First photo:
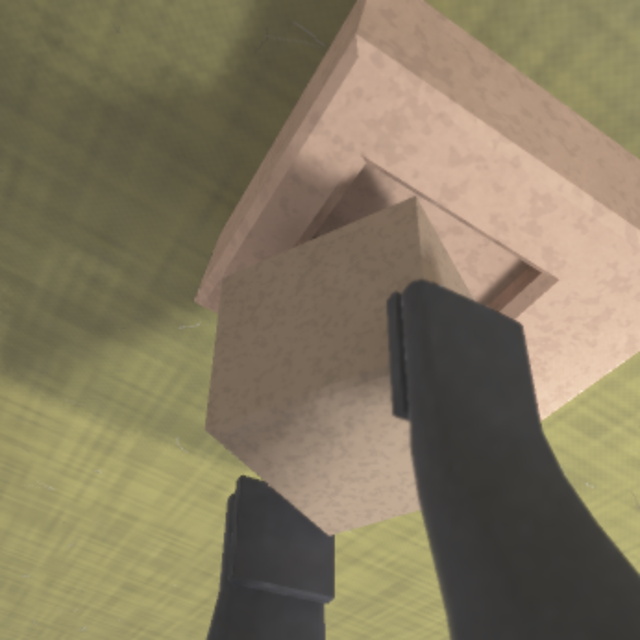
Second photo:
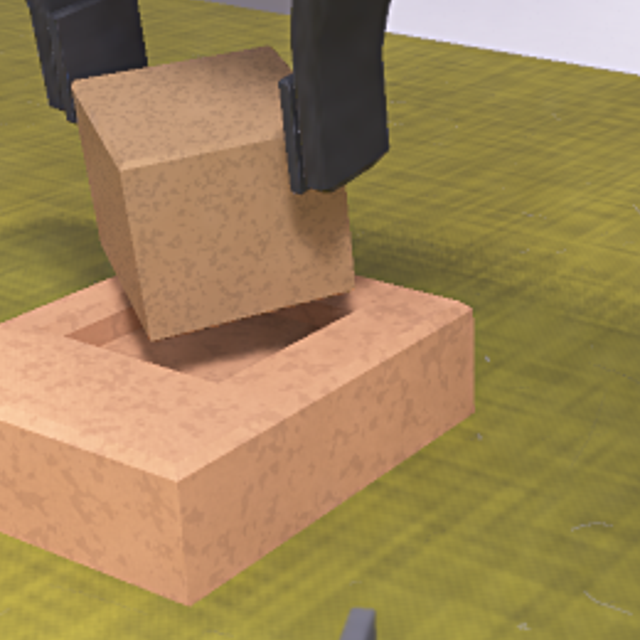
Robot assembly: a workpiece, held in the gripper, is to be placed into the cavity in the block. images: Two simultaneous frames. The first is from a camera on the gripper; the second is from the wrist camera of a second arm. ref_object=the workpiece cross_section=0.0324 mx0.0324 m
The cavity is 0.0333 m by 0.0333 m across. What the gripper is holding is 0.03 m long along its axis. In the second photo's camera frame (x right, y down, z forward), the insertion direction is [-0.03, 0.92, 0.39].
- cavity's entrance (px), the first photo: (399, 292)
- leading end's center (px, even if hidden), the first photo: (365, 305)
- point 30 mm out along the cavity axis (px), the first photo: (373, 434)
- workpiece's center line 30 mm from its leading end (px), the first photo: (370, 458)
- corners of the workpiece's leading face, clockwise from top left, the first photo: (230, 276), (412, 198), (488, 332), (329, 388)
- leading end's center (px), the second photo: (226, 270)
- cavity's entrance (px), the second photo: (211, 314)
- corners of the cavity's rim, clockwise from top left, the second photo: (56, 326), (206, 262), (358, 301), (216, 375)
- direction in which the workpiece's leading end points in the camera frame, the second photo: [-0.02, 0.84, 0.54]
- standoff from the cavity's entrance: 6 mm
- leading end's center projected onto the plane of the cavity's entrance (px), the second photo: (228, 302)
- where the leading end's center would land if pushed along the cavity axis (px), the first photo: (370, 281)
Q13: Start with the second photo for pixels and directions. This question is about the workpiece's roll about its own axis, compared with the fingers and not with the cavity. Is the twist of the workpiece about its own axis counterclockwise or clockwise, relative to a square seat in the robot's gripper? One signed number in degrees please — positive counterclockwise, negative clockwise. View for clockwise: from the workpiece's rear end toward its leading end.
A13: -32
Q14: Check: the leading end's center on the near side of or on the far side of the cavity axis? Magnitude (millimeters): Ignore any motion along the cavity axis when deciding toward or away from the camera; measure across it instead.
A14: far side, 4 mm
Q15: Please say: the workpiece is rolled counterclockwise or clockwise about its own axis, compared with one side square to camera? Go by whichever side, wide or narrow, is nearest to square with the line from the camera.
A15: counterclockwise
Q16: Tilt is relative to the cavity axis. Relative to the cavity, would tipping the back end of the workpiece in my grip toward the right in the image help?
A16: Yes
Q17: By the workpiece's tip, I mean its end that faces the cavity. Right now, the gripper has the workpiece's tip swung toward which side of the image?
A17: Right
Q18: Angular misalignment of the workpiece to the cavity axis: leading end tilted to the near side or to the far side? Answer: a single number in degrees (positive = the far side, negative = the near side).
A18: 9
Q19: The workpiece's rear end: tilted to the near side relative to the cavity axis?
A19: yes
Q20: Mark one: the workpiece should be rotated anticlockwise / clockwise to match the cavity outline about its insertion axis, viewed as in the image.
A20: anticlockwise
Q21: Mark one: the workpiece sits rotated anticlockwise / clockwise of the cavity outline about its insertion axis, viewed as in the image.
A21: clockwise
